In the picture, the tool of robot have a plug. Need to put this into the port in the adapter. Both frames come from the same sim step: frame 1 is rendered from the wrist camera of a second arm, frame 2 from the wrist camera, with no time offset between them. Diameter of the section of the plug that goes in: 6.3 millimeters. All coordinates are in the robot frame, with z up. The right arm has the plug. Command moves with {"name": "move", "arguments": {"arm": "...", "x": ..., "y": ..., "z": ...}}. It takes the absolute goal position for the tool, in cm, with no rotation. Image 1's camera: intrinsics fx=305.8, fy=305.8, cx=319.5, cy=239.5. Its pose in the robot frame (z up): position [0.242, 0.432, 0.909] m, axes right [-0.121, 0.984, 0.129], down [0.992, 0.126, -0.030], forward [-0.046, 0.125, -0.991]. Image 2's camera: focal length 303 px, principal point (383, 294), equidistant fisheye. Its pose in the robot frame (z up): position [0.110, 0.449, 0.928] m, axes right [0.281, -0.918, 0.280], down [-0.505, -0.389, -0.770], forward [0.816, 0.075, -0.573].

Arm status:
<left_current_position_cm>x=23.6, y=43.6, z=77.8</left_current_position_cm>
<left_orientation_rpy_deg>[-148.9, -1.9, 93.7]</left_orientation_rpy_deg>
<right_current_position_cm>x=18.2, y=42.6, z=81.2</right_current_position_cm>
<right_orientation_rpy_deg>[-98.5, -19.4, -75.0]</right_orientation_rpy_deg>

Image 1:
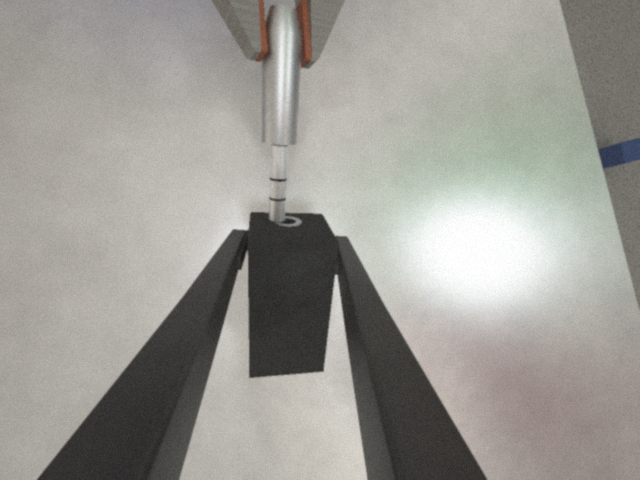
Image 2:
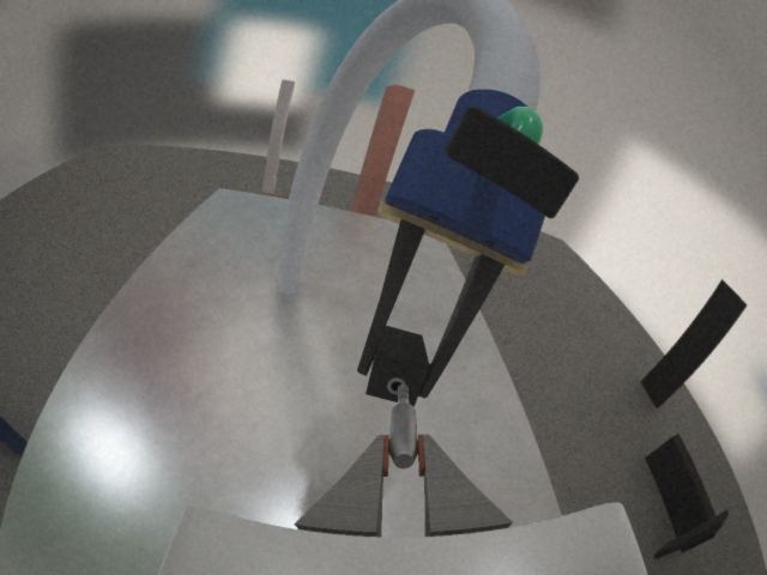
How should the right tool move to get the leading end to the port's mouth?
{"name": "move", "arguments": {"arm": "right", "x": 18.2, "y": 43.0, "z": 81.2}}

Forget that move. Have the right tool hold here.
{"name": "move", "arguments": {"arm": "right", "x": 18.2, "y": 42.6, "z": 81.2}}
